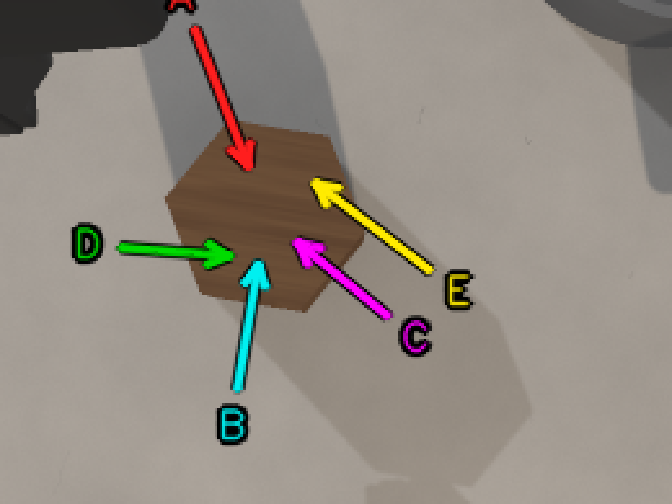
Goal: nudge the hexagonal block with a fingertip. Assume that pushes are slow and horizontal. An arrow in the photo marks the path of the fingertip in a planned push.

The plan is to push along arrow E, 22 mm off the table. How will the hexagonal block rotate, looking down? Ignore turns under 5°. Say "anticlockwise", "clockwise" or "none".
anticlockwise
